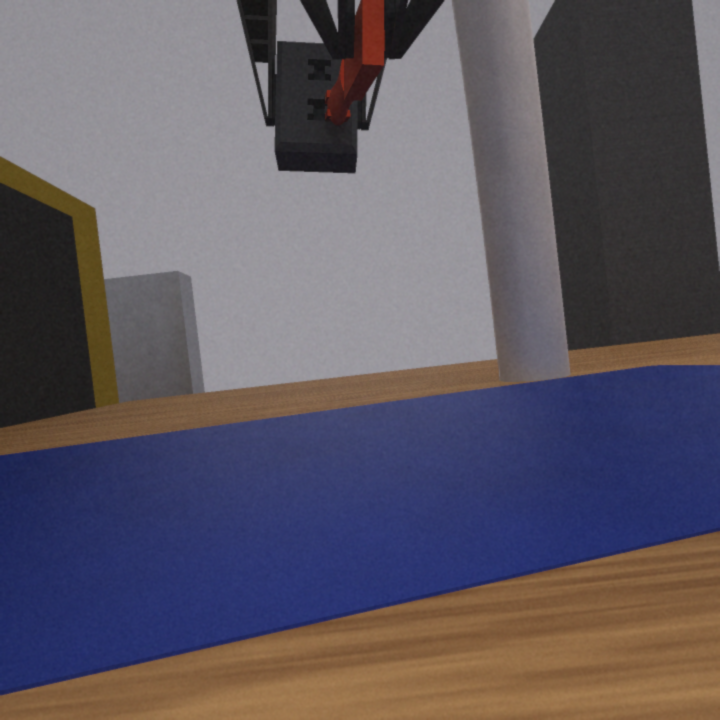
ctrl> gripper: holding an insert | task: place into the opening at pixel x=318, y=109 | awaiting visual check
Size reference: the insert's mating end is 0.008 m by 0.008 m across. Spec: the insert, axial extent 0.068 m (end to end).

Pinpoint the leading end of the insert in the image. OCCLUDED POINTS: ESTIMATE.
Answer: x=335, y=109
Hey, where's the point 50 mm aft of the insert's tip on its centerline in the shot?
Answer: x=359, y=60
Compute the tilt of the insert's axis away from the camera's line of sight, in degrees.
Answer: 15°
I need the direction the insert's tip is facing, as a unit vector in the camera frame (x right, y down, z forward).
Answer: [-0.17, -0.25, 0.95]
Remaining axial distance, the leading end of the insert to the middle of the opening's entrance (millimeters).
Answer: 1.9 mm
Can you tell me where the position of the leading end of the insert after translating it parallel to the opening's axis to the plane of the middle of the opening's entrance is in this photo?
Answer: x=335, y=113
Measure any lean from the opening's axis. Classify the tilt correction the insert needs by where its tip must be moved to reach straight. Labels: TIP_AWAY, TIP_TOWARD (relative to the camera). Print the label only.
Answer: TIP_TOWARD
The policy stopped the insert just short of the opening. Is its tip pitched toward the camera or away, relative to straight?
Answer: Its tip is pitched away from the camera.
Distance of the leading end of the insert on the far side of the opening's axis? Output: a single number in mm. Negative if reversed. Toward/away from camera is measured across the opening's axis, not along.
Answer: -1.2
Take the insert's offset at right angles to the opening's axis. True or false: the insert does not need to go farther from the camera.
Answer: False
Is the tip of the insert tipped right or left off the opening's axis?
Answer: left
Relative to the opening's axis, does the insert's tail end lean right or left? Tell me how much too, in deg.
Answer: right, 6°
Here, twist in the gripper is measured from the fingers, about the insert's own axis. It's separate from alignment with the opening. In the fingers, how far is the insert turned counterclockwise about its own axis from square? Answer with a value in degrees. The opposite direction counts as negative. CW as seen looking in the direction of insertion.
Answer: -1
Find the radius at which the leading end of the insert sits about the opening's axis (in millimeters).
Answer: 6.2 mm
